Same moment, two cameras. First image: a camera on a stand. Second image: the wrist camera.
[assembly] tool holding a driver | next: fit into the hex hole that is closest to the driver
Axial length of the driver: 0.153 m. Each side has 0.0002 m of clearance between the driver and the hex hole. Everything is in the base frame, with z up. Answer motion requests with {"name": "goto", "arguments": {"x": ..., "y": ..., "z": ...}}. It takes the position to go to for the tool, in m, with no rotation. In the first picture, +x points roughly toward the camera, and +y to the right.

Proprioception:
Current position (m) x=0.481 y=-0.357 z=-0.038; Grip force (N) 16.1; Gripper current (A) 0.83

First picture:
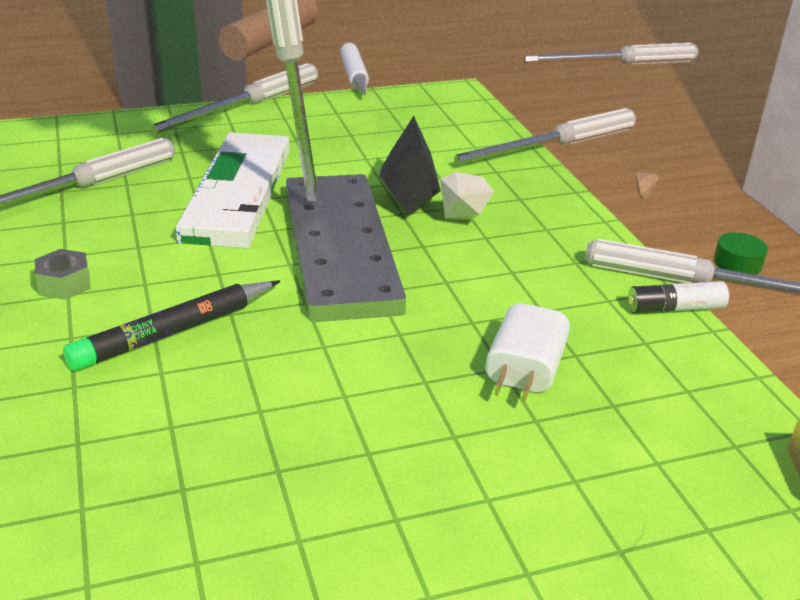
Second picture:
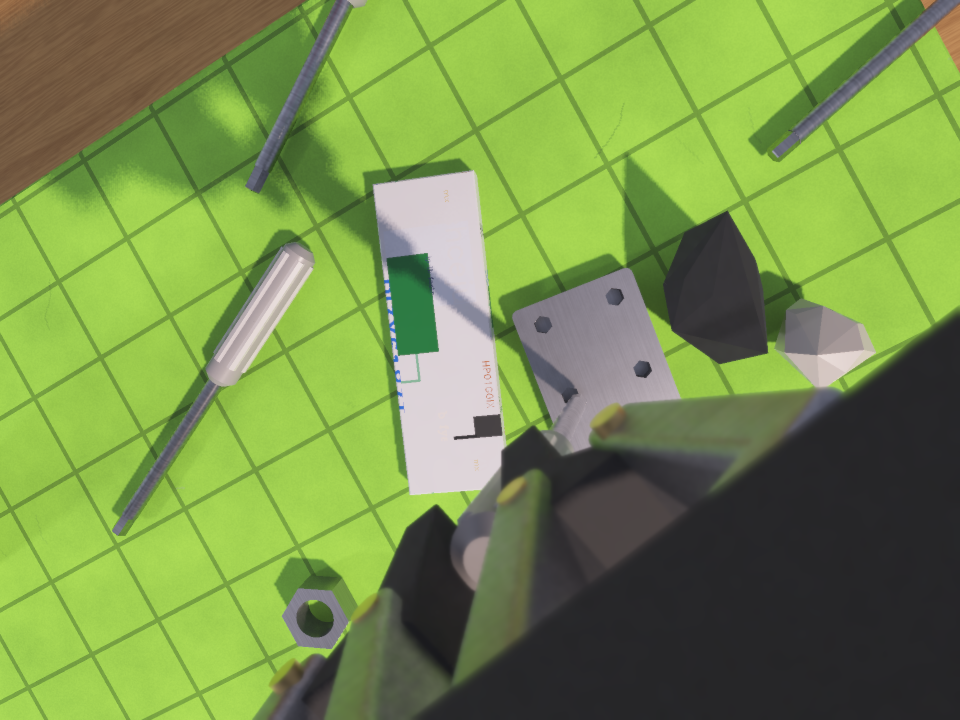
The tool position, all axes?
x=0.481 y=-0.357 z=-0.038
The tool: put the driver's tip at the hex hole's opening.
{"name": "goto", "arguments": {"x": 0.479, "y": -0.360, "z": -0.045}}
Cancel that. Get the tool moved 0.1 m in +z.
{"name": "goto", "arguments": {"x": 0.481, "y": -0.357, "z": 0.062}}
